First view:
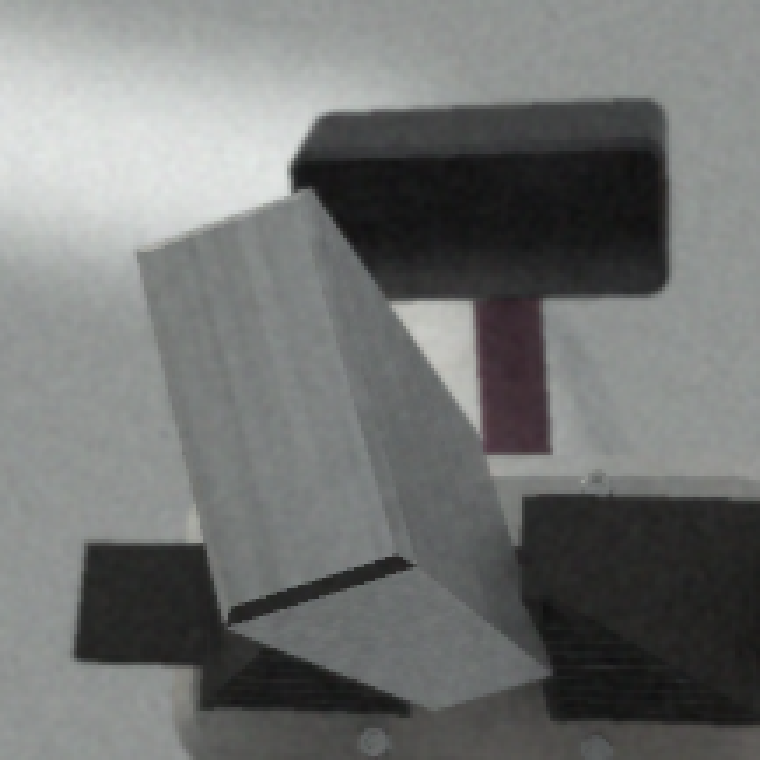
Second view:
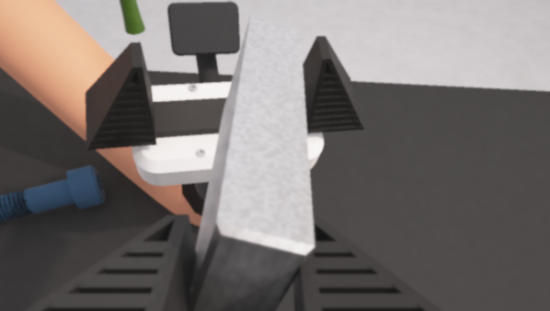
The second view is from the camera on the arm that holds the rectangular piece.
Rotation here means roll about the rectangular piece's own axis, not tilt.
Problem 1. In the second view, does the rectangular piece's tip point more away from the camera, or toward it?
away
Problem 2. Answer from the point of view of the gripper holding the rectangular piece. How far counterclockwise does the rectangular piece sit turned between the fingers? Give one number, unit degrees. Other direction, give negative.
-18
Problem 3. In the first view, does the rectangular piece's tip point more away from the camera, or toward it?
toward
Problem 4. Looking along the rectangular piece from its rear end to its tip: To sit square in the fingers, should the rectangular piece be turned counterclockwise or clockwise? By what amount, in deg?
18° counterclockwise
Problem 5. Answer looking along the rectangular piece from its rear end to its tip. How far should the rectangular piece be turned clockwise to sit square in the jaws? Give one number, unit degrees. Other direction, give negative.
-18
